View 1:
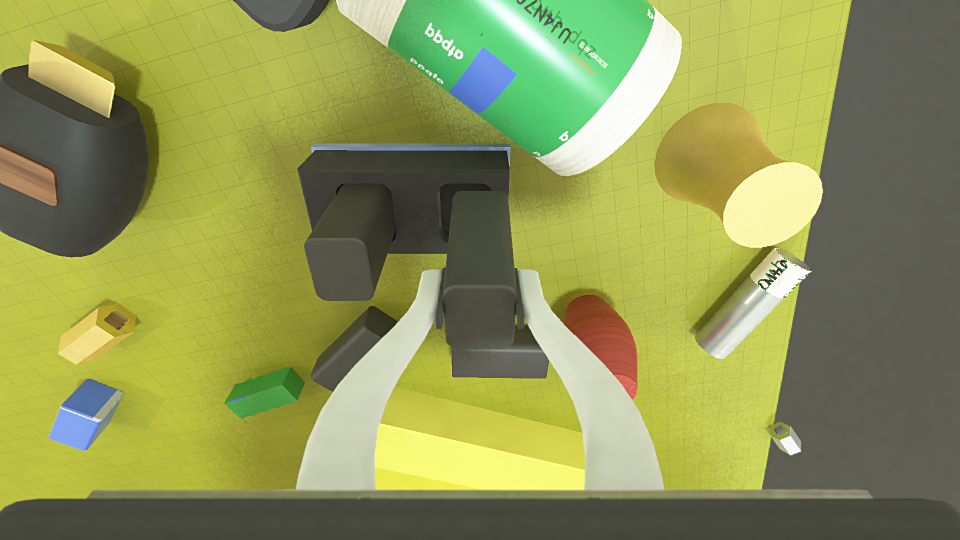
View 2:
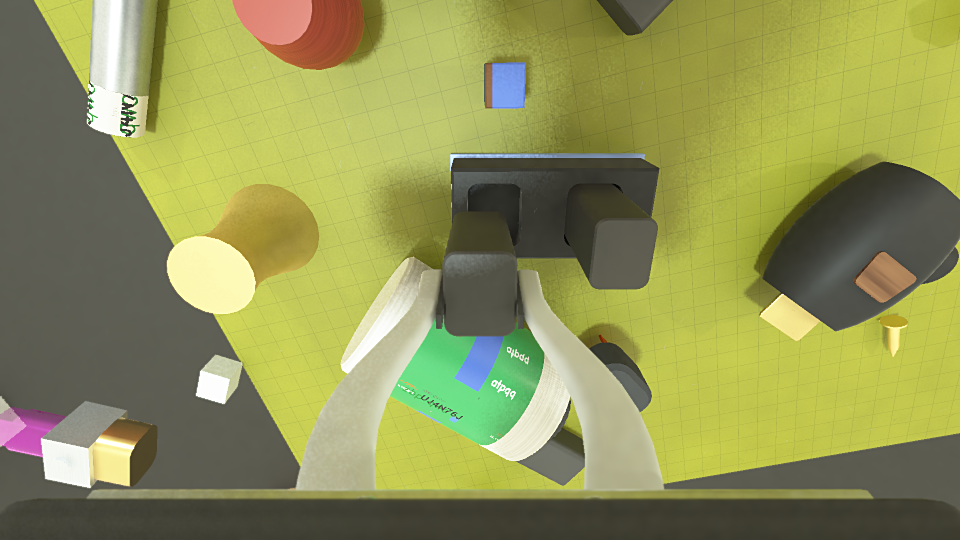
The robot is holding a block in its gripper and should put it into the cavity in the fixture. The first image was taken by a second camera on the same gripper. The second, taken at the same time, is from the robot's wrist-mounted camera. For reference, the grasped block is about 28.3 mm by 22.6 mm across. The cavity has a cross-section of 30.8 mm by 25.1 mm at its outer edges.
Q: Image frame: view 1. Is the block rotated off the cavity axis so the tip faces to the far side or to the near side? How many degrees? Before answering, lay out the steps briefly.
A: If it were straight, the block would be seen about 27° from end-on
It's seen about 32° from end-on
Its rear end leans 32 - 27 = 5° to the far side, so its tip points to the near side
Answer: 5° to the near side
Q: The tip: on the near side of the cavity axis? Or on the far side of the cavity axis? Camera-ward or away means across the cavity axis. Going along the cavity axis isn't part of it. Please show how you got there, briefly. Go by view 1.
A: View 1: tip at (480, 220), cavity at (465, 214)
View 2: tip at (479, 243), cavity at (494, 216)
Let g be the gap along the axis, d the offset away from view 1's camera, and s the offset to the right in view 1
s ≈ 6.5 mm
In view 1 it looks 1.7 mm out along the axis: 0.45 g + 0.89 d - 0.03 s = 1.7
In view 2 it looks 10.8 mm out along the axis: 0.3 g - 0.94 d - 0.14 s = 10.8
Solving: g = 17.7 mm, d = -6.8 mm
Answer: Near side
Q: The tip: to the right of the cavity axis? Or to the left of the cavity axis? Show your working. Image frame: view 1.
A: Tip at (480, 220), cavity at (465, 214)
Gap along the axis ≈ 17.8 mm
Pushed straight in, it lands at (480, 201)
Its miss has a component of 14.3 px right
Scale that way ≈ 2.19 px/mm
Offset = 14.3 / 2.19 = 6.5 mm
Answer: Right
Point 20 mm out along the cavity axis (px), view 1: (464, 236)
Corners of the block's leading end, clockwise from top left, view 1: (454, 191), (506, 191), (504, 246), (456, 246)
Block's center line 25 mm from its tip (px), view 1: (480, 255)
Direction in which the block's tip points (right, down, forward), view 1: [0.00, -0.63, 0.78]
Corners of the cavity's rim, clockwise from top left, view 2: (466, 183), (522, 183), (520, 247), (467, 247)
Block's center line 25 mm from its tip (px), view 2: (479, 261)
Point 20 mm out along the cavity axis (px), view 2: (495, 230)
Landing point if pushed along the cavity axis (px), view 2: (479, 229)
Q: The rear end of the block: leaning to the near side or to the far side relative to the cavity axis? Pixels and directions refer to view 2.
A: Near side
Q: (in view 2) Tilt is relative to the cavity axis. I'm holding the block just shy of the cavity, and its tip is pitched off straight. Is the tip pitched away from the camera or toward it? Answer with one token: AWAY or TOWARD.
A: AWAY
